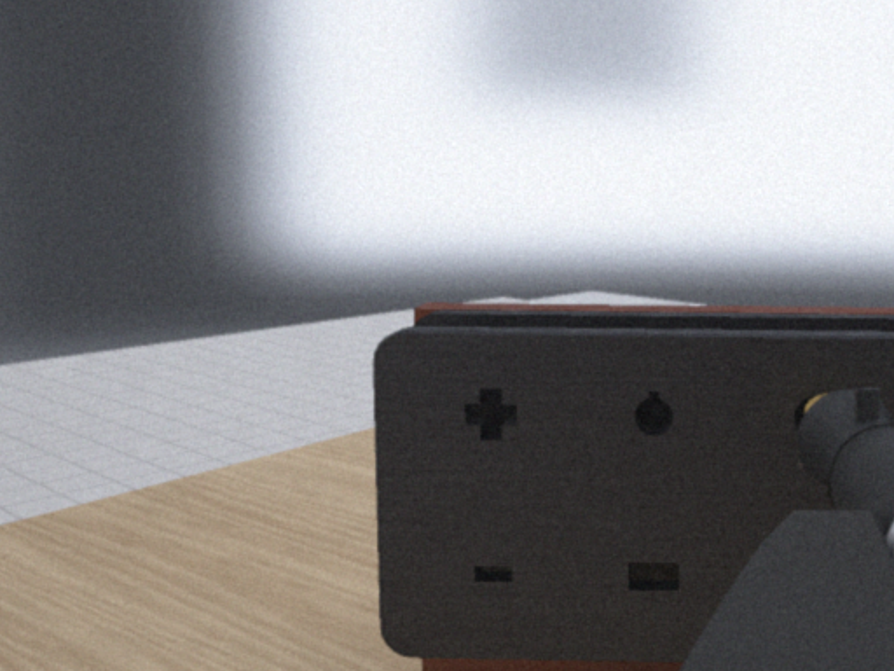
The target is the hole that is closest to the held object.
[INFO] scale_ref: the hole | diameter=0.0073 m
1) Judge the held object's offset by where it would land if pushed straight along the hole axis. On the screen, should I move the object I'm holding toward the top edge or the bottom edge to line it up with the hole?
bottom

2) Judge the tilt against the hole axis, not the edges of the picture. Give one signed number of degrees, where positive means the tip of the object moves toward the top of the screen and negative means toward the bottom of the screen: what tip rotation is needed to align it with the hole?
3.2

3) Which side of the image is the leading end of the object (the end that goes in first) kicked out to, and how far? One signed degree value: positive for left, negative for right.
6.0°

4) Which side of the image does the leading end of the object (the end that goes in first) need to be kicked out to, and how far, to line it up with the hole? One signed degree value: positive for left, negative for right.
-6.0°

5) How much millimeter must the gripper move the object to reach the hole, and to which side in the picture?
1.1 mm to the left
